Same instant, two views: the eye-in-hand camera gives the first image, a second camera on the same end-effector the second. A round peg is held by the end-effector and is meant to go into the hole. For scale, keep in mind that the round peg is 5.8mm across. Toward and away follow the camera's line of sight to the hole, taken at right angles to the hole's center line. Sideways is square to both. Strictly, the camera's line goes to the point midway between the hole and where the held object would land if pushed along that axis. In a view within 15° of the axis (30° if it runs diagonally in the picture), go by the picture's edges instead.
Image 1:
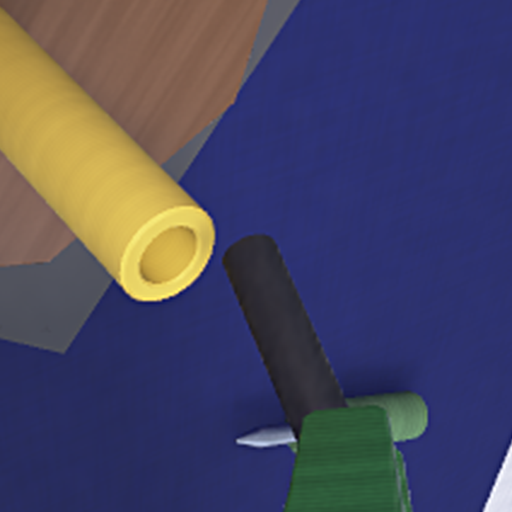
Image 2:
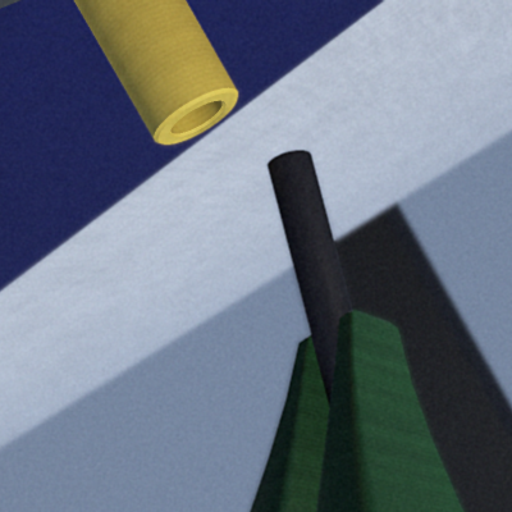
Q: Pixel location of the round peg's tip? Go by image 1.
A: (249, 254)

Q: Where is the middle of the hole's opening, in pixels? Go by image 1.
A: (170, 257)

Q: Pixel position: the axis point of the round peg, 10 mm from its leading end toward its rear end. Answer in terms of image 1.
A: (284, 334)

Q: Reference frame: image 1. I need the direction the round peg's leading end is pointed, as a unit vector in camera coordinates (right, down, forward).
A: [-0.36, -0.86, 0.37]

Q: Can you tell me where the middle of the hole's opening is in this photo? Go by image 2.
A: (197, 119)

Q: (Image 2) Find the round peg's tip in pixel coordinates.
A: (289, 160)

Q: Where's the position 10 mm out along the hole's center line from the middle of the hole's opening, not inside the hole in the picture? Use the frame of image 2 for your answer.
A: (238, 189)

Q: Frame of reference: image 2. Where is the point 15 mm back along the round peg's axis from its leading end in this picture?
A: (319, 273)

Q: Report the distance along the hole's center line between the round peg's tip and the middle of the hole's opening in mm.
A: 10.2 mm

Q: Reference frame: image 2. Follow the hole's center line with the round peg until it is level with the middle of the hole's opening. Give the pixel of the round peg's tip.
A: (248, 89)

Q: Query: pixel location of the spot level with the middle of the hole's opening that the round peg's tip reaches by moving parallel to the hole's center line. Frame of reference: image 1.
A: (193, 197)

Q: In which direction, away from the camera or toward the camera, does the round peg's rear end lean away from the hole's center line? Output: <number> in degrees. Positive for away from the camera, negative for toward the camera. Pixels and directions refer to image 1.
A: 0

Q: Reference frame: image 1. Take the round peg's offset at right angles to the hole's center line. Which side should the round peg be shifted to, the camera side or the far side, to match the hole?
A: The far side, 4.1 mm.

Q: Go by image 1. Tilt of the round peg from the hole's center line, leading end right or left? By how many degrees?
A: 18° right

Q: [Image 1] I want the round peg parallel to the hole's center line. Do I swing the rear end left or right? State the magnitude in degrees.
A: 18° right

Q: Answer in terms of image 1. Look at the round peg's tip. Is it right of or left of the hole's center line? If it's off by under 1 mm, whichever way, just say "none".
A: right

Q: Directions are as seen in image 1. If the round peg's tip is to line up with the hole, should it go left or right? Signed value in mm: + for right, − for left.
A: -6.1

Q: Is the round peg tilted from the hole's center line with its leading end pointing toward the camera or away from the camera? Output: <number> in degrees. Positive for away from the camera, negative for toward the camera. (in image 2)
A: 10

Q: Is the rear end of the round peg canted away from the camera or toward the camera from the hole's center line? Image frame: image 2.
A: toward
